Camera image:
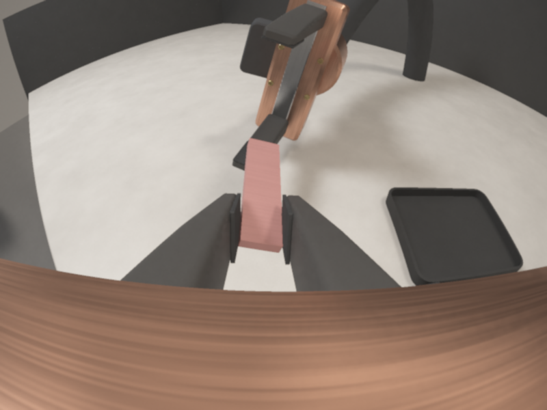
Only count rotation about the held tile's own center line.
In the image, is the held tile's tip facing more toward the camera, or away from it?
Away
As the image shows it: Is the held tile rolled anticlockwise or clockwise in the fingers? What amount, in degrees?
13° clockwise
